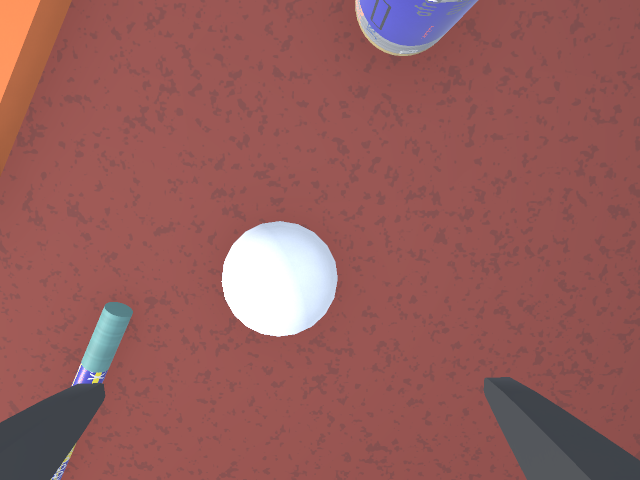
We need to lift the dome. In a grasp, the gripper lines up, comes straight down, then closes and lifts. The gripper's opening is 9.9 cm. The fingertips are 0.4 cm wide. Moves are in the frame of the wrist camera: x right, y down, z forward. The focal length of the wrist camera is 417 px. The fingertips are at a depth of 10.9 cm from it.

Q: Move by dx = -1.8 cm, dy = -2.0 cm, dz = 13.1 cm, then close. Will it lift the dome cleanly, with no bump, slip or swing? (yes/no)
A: yes

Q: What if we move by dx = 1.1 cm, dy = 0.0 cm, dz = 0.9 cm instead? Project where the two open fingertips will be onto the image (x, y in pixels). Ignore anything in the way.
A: (158, 378) and (510, 373)

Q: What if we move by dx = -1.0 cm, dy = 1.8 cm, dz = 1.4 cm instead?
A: (96, 433) and (431, 429)
